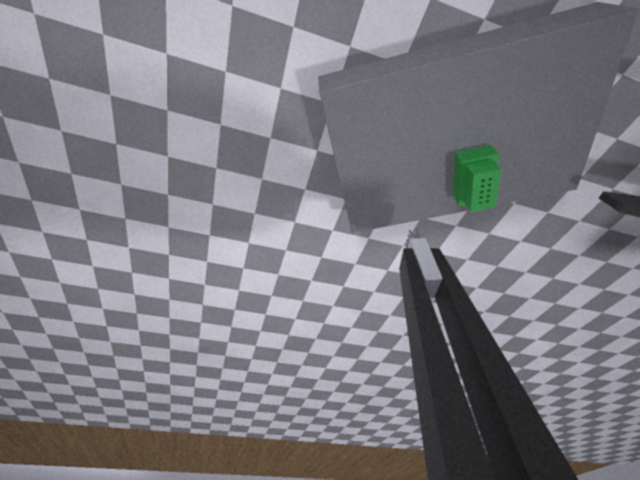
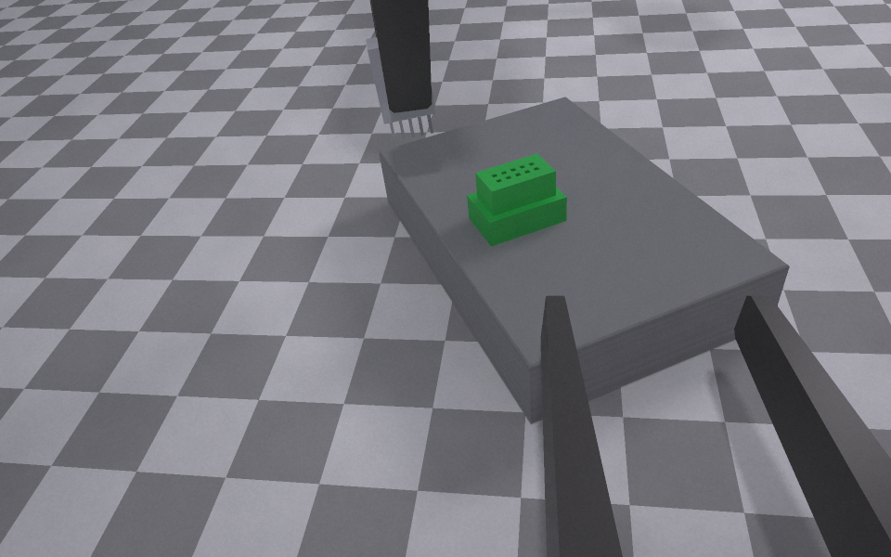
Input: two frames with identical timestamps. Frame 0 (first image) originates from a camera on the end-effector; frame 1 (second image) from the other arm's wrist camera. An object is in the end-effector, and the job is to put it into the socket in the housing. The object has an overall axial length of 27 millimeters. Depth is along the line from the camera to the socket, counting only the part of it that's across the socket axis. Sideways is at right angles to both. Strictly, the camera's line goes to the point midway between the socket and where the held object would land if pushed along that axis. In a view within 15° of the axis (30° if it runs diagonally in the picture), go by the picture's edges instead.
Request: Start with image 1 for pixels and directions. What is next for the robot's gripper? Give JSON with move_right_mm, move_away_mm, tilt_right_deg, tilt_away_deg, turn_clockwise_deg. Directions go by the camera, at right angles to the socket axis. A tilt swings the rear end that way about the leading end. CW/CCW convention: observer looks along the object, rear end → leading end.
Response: {"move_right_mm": 32.8, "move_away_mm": -4.8, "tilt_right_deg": 0, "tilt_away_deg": -3, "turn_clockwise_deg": -13}

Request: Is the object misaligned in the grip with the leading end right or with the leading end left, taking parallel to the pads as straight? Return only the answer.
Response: left
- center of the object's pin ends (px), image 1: (410, 239)
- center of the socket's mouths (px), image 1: (485, 191)
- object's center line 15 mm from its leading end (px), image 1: (420, 266)
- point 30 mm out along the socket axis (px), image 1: (525, 245)
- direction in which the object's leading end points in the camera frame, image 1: [-0.05, -0.69, 0.72]
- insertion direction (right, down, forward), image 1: [-0.02, -0.66, 0.75]
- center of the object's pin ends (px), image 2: (412, 134)
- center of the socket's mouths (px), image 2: (515, 171)
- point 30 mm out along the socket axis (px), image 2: (511, 52)
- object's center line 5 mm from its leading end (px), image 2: (409, 117)
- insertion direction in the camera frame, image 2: [0.10, 0.75, 0.65]
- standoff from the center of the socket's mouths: 1.4 mm
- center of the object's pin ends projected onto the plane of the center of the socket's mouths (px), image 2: (413, 138)
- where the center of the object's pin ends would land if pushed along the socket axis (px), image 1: (409, 237)

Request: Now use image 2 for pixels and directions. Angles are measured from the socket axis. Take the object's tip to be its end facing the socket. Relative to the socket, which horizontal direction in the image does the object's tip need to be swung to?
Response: Left

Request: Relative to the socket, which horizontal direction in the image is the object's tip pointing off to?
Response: Right
